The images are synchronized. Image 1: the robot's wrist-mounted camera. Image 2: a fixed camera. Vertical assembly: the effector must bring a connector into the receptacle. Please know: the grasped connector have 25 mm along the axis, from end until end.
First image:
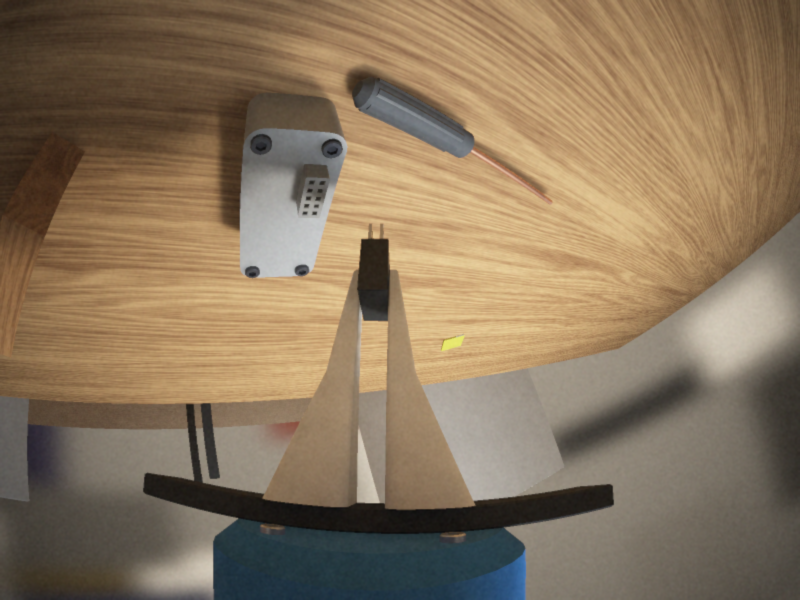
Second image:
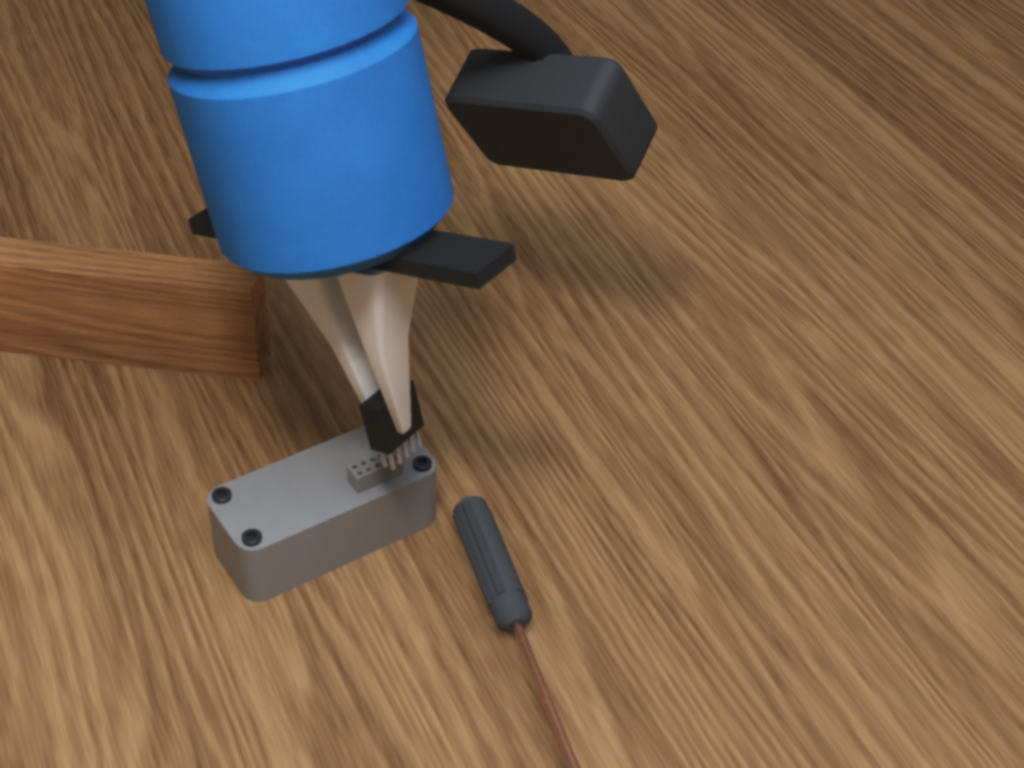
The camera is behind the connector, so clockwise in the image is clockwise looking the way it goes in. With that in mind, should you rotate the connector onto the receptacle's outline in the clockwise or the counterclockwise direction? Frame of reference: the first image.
Rotate it in the clockwise direction.

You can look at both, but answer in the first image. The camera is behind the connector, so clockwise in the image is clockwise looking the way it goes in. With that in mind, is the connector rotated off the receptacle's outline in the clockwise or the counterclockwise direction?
It's rotated off in the counterclockwise direction.

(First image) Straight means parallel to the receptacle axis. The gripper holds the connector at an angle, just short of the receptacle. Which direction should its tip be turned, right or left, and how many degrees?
Left, 15.7 degrees

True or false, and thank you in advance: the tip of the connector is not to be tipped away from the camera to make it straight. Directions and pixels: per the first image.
True

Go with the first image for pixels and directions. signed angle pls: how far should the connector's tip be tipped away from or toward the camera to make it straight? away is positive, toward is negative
-2.0°

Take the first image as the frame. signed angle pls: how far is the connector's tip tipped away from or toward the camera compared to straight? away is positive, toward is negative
+2.0°

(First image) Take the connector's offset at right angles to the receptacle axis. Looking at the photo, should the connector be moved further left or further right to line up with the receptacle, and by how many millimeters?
Further left, 17 mm

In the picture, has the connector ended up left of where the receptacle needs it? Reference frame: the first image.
No

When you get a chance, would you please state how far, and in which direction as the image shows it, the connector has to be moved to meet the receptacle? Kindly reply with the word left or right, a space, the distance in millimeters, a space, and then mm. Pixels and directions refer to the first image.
left 17 mm

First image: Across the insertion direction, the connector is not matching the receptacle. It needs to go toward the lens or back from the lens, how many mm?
Toward the lens, 7 mm.

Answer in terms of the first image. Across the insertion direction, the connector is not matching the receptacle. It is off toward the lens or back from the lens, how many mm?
Back from the lens, 7 mm.
